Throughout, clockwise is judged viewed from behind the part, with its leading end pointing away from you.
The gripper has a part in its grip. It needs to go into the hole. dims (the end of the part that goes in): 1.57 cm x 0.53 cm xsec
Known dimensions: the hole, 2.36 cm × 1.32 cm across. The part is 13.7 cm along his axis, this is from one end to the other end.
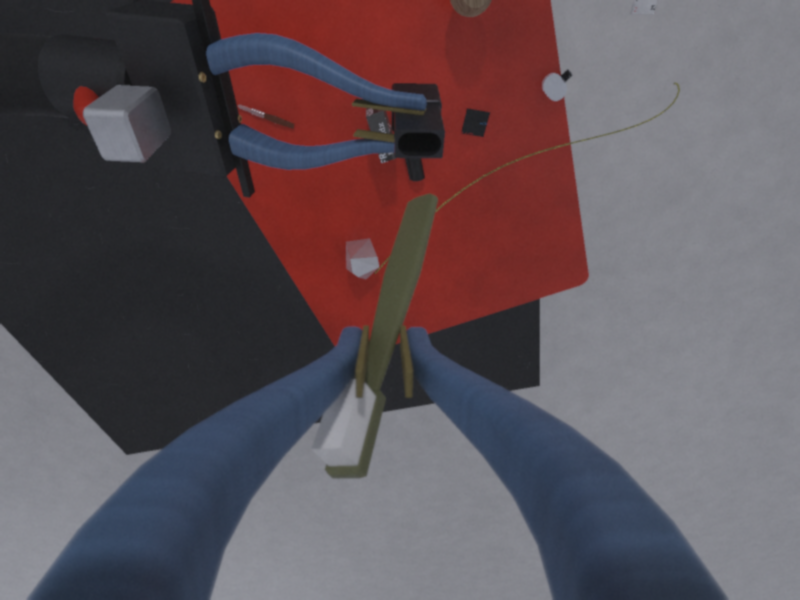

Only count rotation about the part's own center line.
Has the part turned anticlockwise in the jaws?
yes
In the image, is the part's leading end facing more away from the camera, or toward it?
away
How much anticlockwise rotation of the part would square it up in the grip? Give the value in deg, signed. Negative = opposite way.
-26.4
